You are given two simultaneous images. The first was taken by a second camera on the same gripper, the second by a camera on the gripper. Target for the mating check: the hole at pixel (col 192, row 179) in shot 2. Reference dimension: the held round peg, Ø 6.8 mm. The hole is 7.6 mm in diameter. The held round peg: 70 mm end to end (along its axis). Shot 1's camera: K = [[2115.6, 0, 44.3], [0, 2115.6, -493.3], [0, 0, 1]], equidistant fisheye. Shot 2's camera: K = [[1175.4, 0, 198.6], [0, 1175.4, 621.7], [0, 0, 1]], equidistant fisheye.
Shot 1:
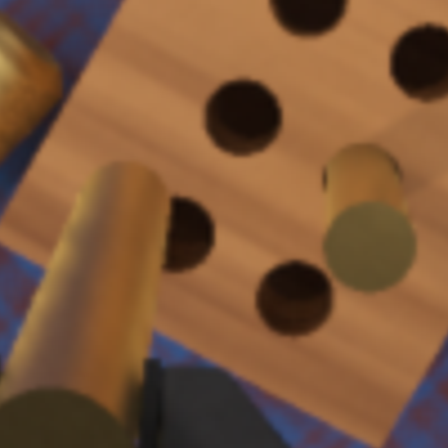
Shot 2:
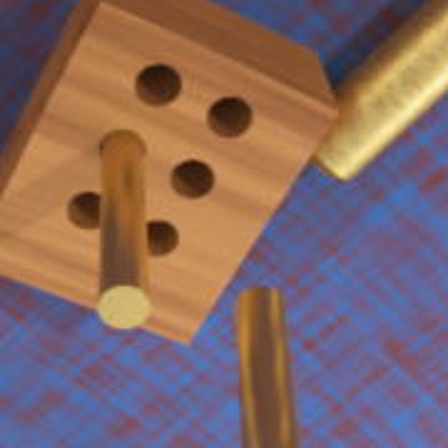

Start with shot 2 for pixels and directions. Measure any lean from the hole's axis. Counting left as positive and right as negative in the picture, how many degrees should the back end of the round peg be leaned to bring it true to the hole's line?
-2.9°
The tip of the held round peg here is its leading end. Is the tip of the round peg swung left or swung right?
It's swung right.
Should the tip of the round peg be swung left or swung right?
It should be swung left.
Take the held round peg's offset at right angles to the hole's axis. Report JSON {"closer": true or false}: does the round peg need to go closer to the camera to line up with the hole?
{"closer": false}
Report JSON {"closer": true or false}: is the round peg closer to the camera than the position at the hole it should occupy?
{"closer": true}
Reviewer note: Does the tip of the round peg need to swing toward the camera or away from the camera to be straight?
The tip needs to swing 3.2° toward the camera.
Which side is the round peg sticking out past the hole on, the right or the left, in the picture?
right
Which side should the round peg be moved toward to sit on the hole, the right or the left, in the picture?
left
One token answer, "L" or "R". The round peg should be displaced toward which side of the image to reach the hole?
L
